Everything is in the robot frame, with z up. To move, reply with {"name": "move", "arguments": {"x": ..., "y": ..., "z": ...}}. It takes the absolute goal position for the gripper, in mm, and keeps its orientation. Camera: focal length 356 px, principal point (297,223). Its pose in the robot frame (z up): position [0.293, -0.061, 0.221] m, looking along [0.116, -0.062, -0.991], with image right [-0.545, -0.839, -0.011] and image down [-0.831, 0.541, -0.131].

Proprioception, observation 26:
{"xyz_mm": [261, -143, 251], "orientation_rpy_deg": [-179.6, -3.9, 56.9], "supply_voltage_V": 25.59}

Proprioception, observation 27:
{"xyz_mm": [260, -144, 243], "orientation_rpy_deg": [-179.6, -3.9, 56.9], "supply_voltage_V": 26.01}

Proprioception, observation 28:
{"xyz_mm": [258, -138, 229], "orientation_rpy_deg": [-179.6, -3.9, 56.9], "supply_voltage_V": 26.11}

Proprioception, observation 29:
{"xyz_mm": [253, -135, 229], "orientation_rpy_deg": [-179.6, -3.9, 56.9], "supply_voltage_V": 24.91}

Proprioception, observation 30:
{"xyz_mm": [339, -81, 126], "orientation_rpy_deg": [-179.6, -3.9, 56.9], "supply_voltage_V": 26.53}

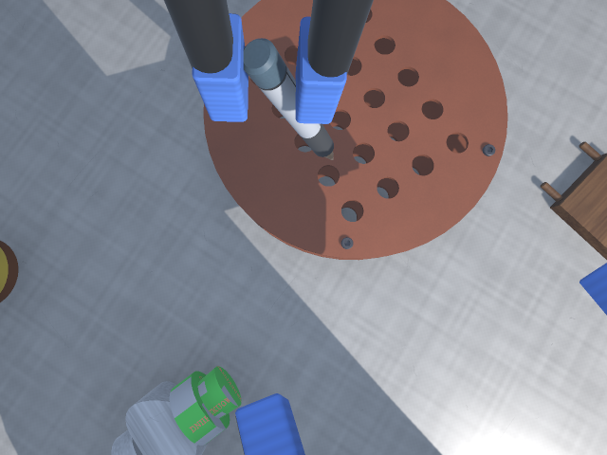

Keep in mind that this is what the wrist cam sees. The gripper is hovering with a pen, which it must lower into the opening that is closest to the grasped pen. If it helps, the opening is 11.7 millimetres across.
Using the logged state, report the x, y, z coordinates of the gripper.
[339, -81, 126]

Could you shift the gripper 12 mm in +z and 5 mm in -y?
{"name": "move", "arguments": {"x": 339, "y": -86, "z": 138}}
